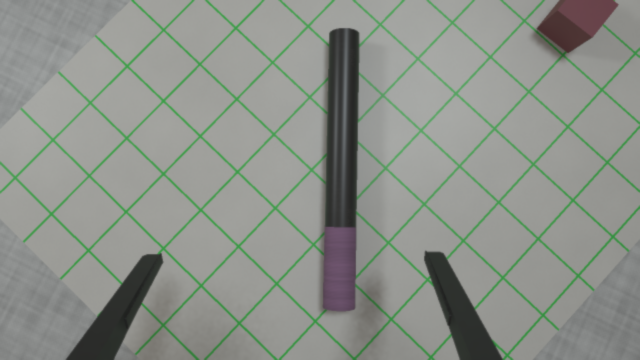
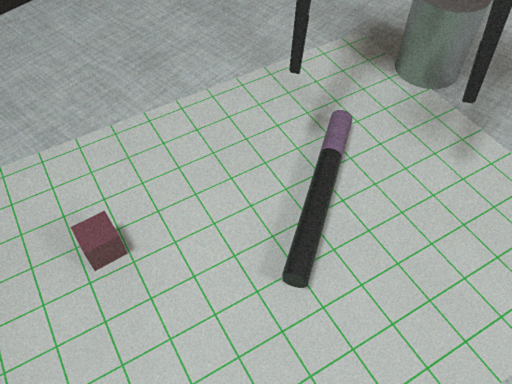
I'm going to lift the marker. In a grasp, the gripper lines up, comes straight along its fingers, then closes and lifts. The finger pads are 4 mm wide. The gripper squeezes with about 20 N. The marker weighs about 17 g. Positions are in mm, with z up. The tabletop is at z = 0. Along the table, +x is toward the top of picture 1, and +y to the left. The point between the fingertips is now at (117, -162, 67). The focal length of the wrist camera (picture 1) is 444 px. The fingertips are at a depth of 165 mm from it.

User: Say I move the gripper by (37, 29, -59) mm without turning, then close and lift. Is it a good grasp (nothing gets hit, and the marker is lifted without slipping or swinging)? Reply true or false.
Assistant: false
